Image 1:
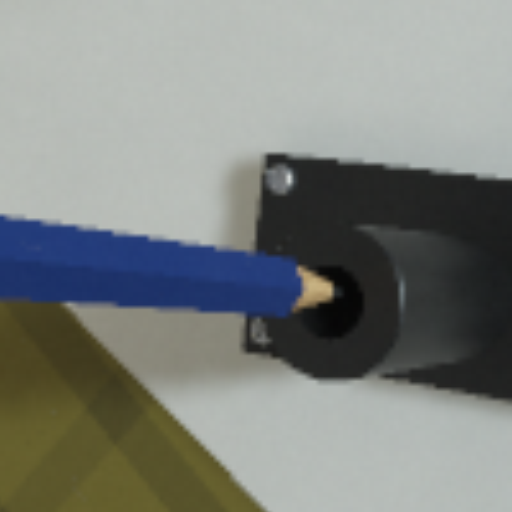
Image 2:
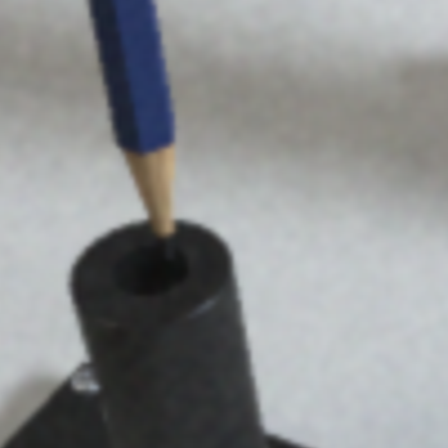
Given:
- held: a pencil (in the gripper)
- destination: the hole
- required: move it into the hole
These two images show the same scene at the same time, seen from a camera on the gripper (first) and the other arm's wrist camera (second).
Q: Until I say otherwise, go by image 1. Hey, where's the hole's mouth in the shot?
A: (329,302)
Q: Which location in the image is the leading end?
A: (340,292)
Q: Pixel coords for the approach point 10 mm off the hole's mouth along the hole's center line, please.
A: (302,303)
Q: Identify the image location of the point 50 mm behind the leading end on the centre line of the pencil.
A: (168,273)
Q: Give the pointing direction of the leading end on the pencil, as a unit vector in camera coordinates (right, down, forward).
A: [0.54, 0.00, 0.84]
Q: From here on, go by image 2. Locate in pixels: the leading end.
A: (168,259)
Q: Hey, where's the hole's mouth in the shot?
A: (150,270)
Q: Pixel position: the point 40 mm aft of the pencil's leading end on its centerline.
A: (126,25)
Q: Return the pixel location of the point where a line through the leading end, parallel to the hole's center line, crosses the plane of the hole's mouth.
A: (170,267)
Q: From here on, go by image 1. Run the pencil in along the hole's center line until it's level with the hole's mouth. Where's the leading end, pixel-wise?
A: (344,292)
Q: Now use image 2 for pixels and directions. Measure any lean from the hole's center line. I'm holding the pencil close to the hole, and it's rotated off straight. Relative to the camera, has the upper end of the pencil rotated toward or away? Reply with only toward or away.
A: away
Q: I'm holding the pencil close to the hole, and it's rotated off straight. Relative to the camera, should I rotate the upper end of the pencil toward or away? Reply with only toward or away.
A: toward
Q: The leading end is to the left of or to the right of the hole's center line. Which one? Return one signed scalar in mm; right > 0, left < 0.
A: 3.0
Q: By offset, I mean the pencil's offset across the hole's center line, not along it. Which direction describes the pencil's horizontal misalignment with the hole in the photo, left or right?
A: Right
